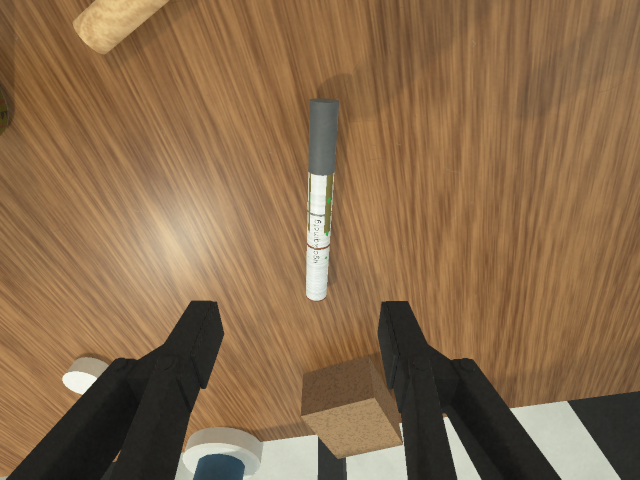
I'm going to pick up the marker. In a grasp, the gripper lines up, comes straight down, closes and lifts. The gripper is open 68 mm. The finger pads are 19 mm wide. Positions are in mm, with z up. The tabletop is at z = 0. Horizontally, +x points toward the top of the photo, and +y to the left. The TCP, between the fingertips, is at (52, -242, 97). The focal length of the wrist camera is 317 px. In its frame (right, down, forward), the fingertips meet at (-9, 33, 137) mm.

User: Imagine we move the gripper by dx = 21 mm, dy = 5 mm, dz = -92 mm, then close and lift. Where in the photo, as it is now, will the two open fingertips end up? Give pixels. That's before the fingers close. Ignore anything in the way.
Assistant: (245, 189) and (351, 189)

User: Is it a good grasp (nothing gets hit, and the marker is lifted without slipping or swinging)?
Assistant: Yes.

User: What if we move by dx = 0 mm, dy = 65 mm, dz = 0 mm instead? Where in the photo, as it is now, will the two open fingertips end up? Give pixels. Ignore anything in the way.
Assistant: (70, 318) and (227, 318)

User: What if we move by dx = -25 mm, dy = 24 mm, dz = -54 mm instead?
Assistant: (212, 282) and (323, 282)

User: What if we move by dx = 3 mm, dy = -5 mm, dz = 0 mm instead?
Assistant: (230, 311) and (390, 312)

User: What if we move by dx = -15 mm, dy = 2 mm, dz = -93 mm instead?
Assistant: (257, 236) and (354, 236)
